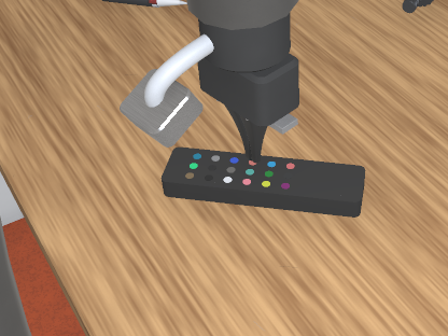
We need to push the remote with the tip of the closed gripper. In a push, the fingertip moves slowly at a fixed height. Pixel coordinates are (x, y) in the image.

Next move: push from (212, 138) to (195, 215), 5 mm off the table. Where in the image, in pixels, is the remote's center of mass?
(264, 181)

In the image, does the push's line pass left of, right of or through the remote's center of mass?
Left of it

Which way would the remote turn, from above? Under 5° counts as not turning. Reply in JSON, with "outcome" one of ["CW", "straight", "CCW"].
{"outcome": "CCW"}
